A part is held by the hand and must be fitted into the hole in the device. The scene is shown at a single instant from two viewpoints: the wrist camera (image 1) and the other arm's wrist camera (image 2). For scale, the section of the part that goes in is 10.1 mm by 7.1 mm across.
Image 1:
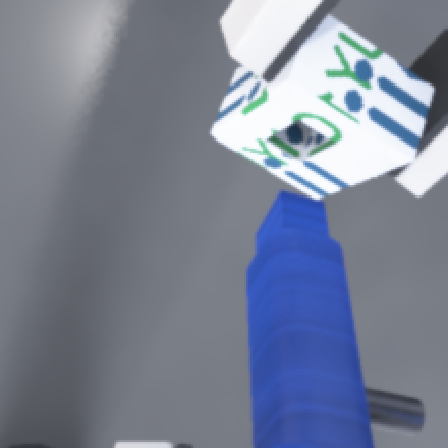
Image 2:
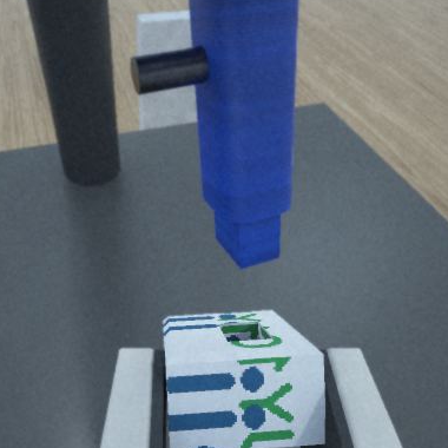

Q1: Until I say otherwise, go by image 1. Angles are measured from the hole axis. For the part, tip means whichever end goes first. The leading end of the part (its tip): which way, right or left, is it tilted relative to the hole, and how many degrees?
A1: Left, 16°
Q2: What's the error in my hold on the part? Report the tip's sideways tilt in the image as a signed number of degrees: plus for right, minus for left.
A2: -16°
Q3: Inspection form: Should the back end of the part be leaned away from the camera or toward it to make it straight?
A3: The back end should be leaned 24° away from the camera.
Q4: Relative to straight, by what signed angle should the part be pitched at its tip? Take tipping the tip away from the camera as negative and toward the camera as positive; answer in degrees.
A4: +24°
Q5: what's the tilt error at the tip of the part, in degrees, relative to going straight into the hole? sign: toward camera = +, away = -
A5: -24°
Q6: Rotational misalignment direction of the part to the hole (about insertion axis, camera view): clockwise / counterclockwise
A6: counterclockwise
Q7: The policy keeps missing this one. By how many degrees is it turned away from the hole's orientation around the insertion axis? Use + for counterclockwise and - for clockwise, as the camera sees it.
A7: 13°
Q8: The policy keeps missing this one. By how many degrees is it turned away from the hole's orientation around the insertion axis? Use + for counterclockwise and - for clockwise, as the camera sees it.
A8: 13°
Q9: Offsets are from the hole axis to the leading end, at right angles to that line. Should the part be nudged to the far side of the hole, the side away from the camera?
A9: Yes
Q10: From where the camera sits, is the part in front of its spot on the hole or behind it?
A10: in front
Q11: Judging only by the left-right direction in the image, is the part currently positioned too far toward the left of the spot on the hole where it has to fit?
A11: No
